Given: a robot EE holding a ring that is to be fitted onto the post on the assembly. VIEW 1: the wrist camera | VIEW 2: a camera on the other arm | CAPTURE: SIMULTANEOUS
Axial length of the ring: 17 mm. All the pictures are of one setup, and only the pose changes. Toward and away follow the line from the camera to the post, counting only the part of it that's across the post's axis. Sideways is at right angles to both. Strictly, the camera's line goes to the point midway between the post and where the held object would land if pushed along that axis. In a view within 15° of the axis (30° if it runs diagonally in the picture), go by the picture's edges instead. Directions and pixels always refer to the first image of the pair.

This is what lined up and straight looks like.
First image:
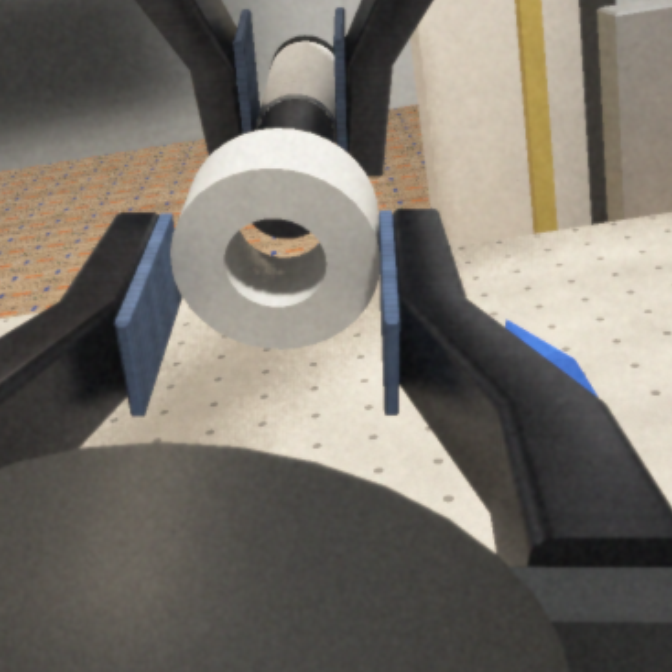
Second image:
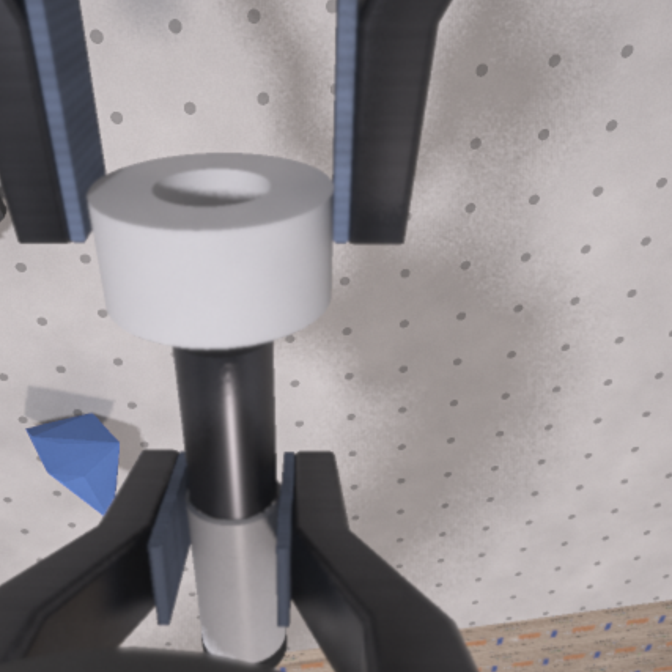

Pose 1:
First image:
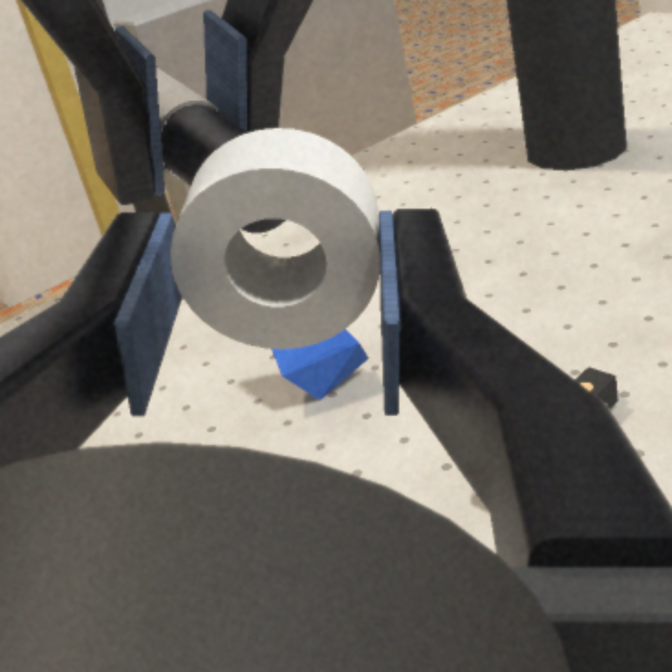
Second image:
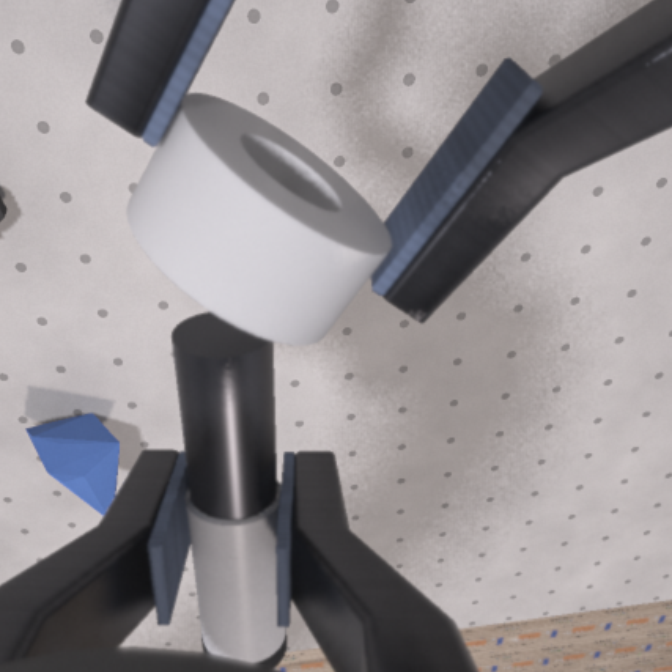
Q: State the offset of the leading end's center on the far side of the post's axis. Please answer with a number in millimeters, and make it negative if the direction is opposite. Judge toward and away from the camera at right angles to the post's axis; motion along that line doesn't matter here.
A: -2

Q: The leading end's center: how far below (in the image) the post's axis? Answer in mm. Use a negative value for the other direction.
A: 1

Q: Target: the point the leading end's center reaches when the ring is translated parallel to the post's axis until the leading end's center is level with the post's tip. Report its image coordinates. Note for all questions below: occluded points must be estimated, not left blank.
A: (253, 194)
